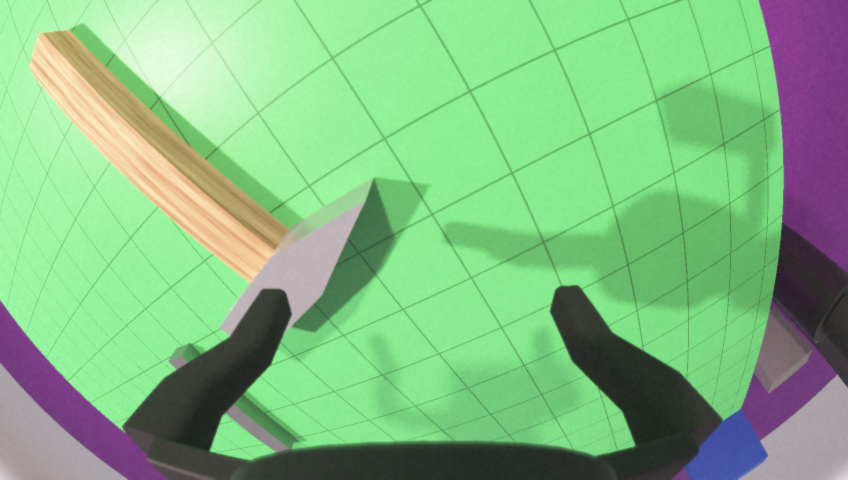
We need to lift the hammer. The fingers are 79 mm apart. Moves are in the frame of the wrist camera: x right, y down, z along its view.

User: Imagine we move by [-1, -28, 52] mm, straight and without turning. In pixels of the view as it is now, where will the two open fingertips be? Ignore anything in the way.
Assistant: [330, 219] and [509, 217]

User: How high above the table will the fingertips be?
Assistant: 6 mm

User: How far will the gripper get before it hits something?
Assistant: About 38 mm

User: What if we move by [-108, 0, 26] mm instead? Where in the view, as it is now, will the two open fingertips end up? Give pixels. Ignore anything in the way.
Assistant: [117, 279] and [247, 286]

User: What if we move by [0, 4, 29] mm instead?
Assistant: [317, 300] and [525, 297]

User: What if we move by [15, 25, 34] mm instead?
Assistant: [358, 352] and [553, 345]

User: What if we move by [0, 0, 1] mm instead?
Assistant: [290, 302] and [551, 300]
